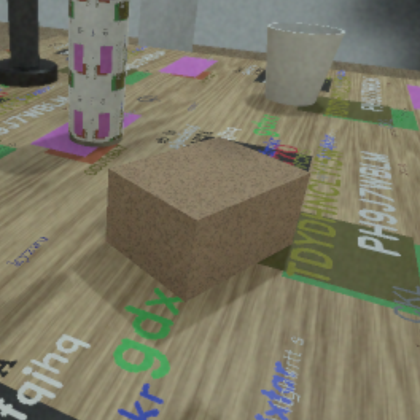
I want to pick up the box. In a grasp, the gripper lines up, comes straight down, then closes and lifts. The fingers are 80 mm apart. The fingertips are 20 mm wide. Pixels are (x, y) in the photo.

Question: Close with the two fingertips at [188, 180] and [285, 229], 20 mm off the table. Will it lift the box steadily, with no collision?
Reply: Yes.
